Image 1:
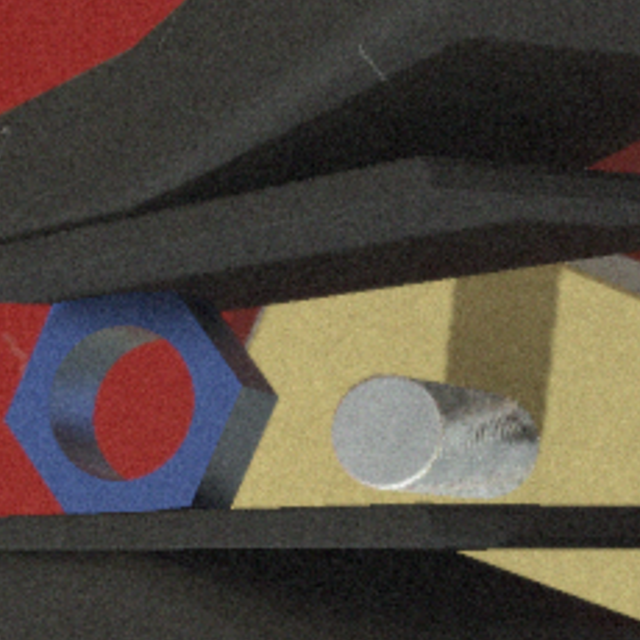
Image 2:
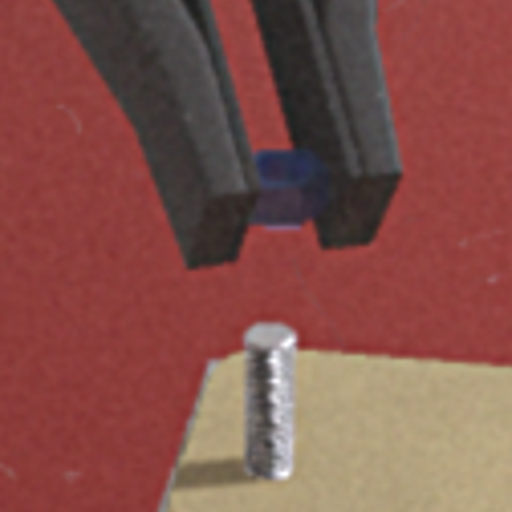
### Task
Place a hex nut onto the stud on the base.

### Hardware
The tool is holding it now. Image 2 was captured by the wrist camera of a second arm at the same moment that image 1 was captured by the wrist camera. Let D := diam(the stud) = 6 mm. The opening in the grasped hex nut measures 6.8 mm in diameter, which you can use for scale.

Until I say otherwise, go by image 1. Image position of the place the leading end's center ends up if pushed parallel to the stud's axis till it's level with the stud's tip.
(304, 432)
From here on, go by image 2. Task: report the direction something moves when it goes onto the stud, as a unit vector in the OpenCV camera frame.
[0.00, 0.86, 0.50]
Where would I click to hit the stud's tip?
(269, 335)
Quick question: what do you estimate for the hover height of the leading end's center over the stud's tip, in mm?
18.8 mm
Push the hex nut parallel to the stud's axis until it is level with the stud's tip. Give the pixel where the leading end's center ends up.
(279, 352)
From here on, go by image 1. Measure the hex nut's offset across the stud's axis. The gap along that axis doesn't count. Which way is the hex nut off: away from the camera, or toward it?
away
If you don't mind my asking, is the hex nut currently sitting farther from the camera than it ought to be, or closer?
farther
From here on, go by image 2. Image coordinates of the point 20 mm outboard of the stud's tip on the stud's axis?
(270, 183)
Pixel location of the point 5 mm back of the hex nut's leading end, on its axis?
(279, 168)
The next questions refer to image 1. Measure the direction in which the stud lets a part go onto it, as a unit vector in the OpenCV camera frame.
[0.50, 0.01, 0.86]
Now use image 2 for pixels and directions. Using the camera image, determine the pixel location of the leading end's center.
(281, 208)
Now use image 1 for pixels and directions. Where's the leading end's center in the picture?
(163, 414)
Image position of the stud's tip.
(385, 431)
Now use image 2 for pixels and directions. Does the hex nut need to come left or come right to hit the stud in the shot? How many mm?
Left, 1.2 mm
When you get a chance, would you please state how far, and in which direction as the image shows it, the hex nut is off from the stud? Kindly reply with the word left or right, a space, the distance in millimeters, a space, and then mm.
right 1.2 mm
